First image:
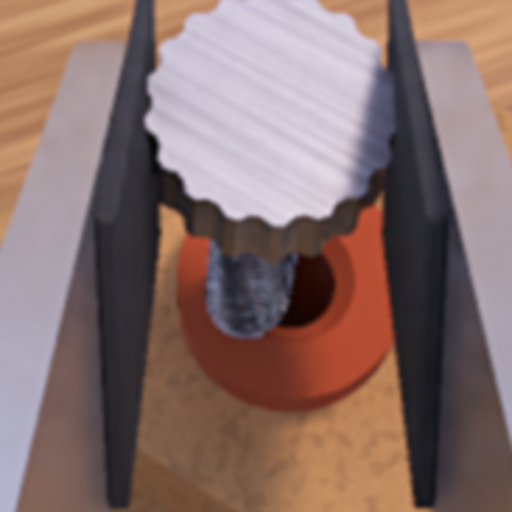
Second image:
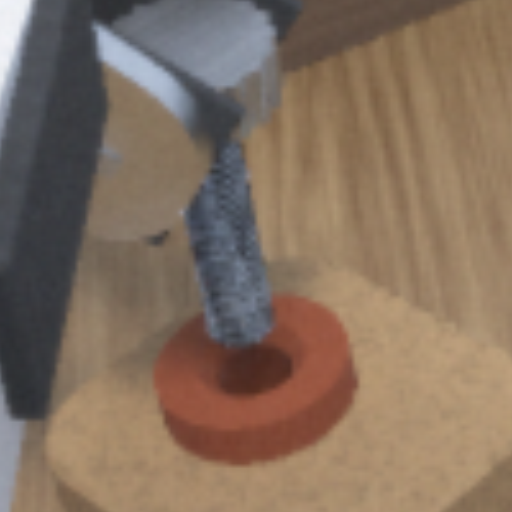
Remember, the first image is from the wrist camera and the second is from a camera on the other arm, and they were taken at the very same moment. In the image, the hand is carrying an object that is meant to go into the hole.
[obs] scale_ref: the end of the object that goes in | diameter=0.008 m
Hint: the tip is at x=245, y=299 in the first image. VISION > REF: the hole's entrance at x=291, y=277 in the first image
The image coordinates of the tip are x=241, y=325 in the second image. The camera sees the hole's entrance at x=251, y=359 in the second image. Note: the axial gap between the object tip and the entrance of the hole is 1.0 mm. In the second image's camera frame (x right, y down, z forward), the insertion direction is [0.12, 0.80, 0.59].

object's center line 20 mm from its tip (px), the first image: x=257, y=216
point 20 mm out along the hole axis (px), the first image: x=301, y=208
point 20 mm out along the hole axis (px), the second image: x=215, y=225
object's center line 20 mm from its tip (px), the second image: x=215, y=196
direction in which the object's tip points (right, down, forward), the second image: [0.06, 0.77, 0.63]
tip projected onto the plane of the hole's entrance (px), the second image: x=243, y=331
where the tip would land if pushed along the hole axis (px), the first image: x=245, y=302
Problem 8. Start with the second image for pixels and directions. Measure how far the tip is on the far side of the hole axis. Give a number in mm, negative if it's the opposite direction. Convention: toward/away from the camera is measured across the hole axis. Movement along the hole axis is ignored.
5
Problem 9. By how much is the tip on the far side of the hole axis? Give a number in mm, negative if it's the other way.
5
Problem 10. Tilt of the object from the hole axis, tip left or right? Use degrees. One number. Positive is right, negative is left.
-2
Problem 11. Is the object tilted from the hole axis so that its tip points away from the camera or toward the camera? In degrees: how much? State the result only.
away, 3°
